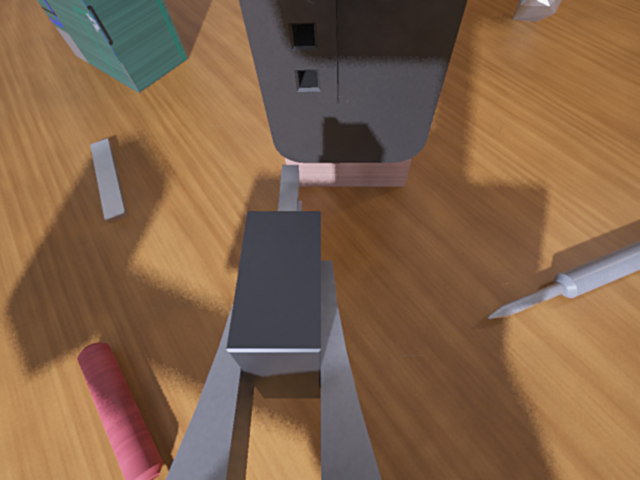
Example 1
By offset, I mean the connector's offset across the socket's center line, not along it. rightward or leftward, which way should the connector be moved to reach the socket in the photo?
leftward

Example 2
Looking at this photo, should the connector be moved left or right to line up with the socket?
It should be moved left.

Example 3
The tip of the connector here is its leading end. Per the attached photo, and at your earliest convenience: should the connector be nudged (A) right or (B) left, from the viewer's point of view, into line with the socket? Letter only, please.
B

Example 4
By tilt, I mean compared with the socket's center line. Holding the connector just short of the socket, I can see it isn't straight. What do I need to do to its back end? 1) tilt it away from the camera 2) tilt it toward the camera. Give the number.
1

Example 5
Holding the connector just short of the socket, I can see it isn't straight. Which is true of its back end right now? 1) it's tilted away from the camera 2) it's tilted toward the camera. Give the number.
2

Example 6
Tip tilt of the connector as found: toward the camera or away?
As found, the tip is tilted 6° away from the camera.

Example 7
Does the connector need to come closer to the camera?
Yes.

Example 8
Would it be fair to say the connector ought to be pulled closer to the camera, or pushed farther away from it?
pulled

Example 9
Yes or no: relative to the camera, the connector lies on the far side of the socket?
Yes

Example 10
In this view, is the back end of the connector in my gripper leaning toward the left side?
No

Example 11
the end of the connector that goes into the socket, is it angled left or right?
left

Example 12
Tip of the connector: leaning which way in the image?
Left

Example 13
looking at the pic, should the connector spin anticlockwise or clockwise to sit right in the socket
anticlockwise
